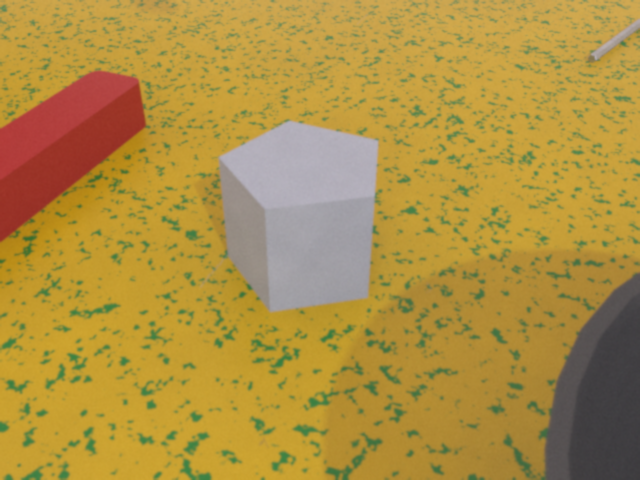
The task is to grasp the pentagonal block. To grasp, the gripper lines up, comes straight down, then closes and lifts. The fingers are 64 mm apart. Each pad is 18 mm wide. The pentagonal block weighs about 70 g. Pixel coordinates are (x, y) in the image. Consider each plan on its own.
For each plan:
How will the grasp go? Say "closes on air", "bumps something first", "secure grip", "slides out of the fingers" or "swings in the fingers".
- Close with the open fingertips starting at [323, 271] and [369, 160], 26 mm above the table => secure grip
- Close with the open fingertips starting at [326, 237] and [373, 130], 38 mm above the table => secure grip
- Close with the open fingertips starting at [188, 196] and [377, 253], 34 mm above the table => slides out of the fingers
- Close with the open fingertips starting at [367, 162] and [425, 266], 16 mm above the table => slides out of the fingers
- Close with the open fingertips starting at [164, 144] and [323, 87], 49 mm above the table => closes on air
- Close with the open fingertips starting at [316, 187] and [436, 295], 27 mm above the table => bumps something first
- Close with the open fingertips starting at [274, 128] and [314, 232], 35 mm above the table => secure grip
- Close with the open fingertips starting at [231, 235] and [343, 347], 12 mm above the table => bumps something first
